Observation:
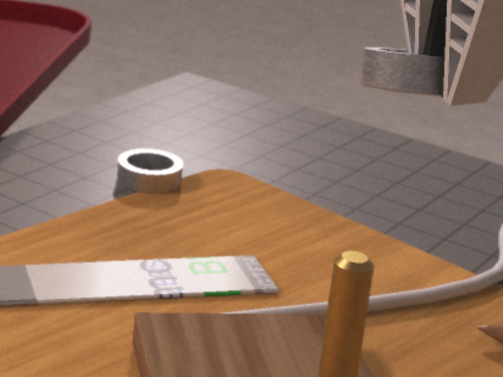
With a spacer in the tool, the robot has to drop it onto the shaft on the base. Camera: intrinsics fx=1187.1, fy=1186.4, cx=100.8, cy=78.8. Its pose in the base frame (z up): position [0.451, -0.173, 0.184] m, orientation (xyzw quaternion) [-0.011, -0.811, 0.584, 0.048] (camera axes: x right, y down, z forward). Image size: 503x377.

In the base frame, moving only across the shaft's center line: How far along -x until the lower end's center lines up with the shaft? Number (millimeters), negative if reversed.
-9.5
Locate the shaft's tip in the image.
[355, 256]
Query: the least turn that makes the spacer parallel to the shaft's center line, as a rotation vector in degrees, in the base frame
[-13, 2, 0]
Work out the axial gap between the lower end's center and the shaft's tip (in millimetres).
40.3 mm
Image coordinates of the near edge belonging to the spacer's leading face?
[418, 94]
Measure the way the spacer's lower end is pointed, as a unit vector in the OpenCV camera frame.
[-0.08, 0.99, 0.08]
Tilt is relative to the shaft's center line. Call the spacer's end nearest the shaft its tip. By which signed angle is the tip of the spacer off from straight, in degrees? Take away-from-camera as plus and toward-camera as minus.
-13°
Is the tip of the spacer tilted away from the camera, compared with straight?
No
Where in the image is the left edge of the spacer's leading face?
[360, 84]
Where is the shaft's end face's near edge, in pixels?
[354, 262]
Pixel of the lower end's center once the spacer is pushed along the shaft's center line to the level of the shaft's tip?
[392, 254]
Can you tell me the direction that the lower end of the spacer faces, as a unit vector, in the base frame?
[0.04, 0.23, -0.97]
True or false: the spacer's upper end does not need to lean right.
false
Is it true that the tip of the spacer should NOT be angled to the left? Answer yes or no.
no
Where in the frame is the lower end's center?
[418, 90]
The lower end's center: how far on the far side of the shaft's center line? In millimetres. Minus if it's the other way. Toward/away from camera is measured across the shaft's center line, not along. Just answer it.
5.1
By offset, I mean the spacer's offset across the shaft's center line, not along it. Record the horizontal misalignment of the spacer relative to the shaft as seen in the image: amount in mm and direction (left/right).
8.3 mm right
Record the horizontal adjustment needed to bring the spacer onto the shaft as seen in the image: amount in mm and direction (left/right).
8.3 mm left
